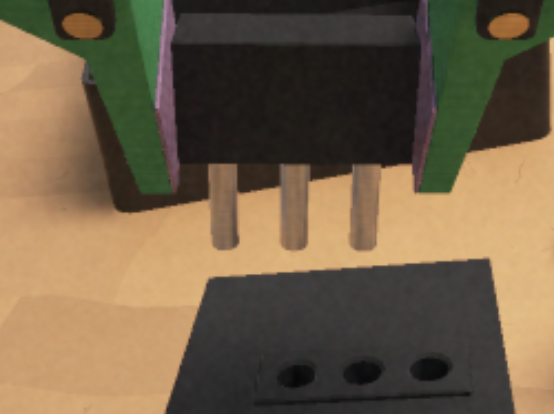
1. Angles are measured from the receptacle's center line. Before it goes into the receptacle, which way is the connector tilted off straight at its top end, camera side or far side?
Camera side
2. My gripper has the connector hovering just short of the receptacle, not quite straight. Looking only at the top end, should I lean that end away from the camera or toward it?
Away from the camera.
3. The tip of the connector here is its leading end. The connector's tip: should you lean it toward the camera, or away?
toward
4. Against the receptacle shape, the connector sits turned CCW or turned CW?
CCW
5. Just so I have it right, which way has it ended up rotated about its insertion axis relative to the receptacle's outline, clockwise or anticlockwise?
Anticlockwise
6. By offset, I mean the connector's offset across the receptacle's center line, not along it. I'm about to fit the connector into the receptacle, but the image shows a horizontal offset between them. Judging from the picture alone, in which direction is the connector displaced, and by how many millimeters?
Left, 8.6 mm.
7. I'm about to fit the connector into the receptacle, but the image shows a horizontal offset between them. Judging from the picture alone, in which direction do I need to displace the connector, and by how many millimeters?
Right, 8.6 mm.
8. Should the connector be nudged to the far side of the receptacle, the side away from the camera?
No
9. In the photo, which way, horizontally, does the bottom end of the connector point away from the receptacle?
Left
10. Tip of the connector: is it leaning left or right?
Left.
